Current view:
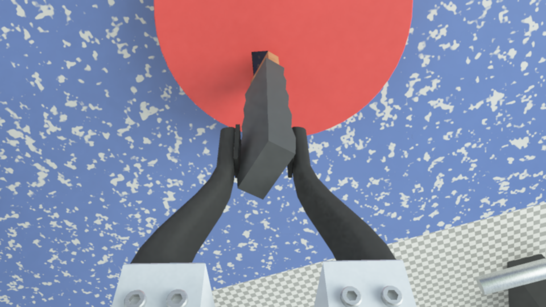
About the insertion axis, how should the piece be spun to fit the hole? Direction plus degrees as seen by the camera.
CCW 34°
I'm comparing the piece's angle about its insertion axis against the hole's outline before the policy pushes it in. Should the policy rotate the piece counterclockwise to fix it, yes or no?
Yes.
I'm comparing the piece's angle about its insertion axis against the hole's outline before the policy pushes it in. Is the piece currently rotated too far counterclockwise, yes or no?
No.
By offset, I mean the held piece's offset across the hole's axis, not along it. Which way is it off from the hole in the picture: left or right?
Right
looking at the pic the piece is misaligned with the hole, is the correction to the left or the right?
to the left
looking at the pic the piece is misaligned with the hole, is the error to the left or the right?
to the right
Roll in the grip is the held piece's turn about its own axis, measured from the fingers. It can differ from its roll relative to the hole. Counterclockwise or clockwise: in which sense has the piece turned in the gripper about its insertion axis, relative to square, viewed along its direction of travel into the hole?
Clockwise
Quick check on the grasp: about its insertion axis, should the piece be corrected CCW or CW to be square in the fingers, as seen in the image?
CCW
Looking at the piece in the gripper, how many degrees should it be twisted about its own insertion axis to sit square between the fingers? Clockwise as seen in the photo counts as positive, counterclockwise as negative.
-30°
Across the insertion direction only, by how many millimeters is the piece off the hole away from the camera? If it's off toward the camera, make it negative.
-1.3 mm
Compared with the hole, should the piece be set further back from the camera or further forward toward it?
Further back
